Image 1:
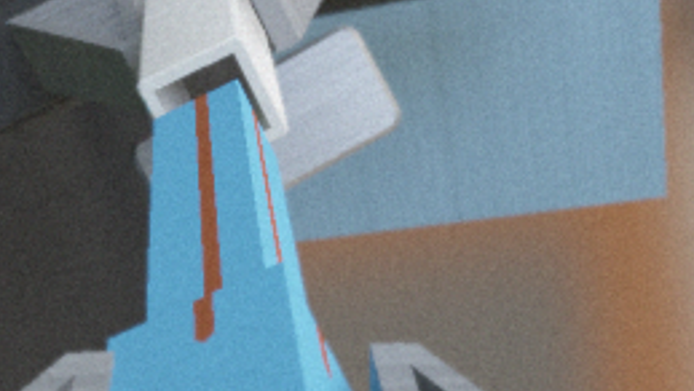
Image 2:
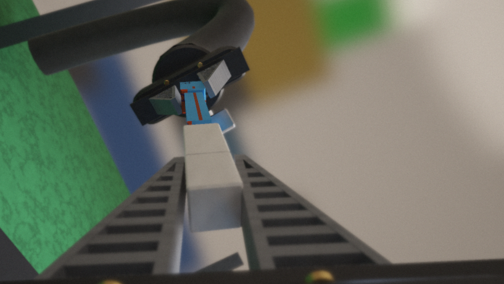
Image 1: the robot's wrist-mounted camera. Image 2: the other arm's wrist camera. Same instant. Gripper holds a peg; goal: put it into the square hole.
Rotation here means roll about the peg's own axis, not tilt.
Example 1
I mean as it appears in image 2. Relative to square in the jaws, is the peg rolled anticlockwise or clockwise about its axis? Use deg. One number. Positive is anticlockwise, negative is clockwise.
-24.2
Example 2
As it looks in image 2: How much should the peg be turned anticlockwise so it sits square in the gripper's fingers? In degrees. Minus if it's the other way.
24.2
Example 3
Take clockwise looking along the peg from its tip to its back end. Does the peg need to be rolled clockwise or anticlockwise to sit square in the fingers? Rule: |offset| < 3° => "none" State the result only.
anticlockwise
